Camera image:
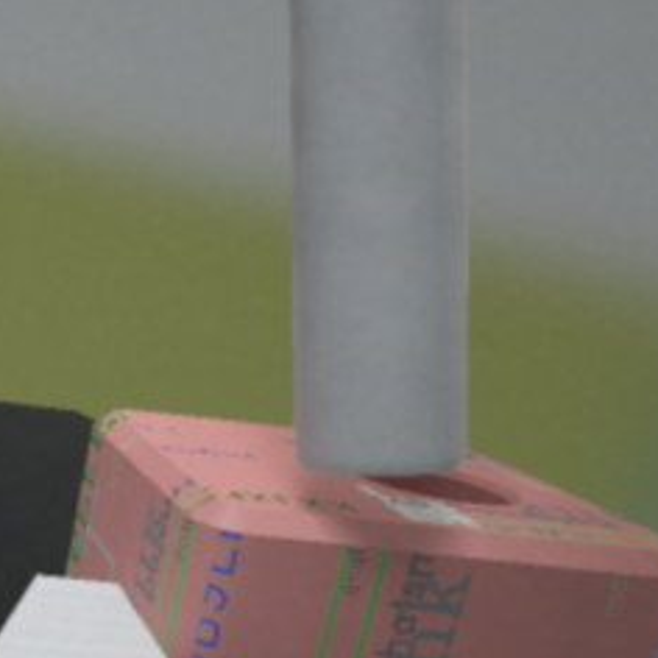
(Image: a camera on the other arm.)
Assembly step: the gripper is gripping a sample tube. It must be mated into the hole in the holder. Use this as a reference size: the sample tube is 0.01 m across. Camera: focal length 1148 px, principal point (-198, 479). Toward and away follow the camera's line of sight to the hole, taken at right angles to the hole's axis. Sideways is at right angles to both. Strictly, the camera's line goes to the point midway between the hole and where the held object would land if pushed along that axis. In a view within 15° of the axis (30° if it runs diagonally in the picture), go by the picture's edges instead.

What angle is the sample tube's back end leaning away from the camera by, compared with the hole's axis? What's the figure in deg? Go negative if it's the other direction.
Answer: +4
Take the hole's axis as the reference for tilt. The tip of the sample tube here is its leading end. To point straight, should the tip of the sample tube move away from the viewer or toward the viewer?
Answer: away
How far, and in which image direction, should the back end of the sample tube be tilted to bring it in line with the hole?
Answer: 13° to the right
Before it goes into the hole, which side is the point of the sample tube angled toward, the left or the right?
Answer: It's angled toward the right.
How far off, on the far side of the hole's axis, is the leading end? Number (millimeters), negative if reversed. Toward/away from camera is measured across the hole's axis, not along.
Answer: -17
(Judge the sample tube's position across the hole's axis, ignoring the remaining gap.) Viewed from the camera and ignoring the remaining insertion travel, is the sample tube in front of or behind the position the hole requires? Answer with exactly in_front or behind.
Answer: in_front
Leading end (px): (378, 468)
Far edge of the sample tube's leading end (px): (382, 461)
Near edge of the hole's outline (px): (425, 494)
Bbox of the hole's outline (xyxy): [347, 459, 513, 503]
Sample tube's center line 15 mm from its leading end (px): (377, 234)
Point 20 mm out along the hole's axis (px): (499, 216)
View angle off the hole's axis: 79 deg
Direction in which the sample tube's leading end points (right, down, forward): [0.06, 0.99, 0.10]
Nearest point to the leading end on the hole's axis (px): (439, 437)
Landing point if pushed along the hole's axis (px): (365, 517)
